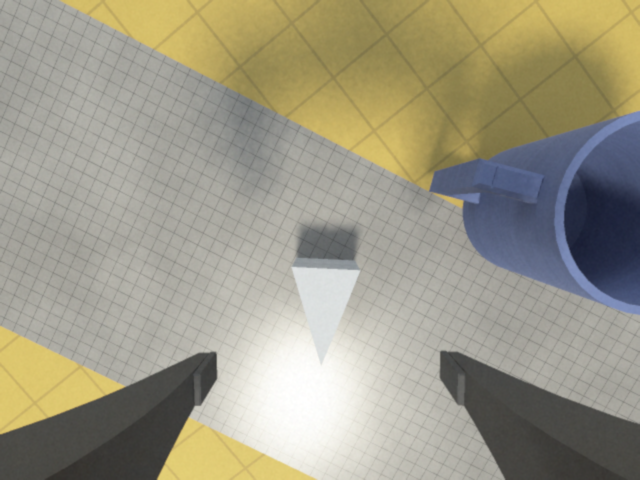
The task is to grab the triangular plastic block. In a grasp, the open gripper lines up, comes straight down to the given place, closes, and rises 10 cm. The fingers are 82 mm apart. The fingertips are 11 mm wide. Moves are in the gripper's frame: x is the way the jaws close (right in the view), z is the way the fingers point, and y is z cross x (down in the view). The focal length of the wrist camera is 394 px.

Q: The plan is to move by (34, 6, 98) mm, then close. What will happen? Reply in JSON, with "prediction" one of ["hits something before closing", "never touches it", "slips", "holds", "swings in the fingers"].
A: {"prediction": "hits something before closing"}
